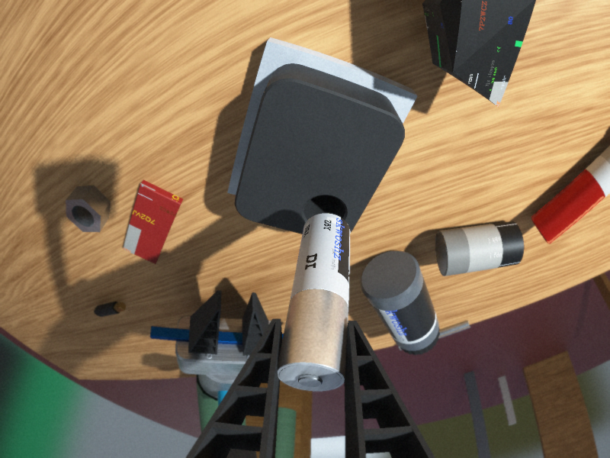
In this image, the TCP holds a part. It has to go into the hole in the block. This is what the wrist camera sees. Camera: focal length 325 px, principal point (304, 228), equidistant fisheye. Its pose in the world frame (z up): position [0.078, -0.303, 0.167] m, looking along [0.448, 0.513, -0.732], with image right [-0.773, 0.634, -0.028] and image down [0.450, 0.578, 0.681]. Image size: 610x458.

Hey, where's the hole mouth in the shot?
(324, 213)
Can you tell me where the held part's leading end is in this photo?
(326, 231)
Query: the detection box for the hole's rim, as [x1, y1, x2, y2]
[303, 196, 345, 228]
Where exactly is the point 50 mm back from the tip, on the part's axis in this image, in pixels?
(316, 325)
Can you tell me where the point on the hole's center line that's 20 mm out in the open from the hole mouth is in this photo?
(325, 240)
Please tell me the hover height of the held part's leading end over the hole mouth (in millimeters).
23.1 mm
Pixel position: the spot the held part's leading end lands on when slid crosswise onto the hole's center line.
(325, 245)
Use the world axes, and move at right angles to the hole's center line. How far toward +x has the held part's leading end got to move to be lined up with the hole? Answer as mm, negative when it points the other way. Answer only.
5.7
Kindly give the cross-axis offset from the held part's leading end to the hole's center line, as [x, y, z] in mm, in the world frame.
[5.7, 6.5, 0.0]
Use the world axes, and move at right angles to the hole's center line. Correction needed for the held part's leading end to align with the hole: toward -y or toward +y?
+y
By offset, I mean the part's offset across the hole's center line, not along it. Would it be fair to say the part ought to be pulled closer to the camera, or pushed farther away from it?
pushed
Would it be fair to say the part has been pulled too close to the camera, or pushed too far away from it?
pulled
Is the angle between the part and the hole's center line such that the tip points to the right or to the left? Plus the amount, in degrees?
right, 4.8°
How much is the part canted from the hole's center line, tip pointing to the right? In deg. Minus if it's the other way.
4.8
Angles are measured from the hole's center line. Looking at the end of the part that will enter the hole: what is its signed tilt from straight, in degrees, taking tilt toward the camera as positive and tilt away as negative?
-3.8°
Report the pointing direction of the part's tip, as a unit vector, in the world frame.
[-0.03, 0.10, -0.99]
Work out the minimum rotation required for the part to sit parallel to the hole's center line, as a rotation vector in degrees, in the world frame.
[-6, -2, 0]
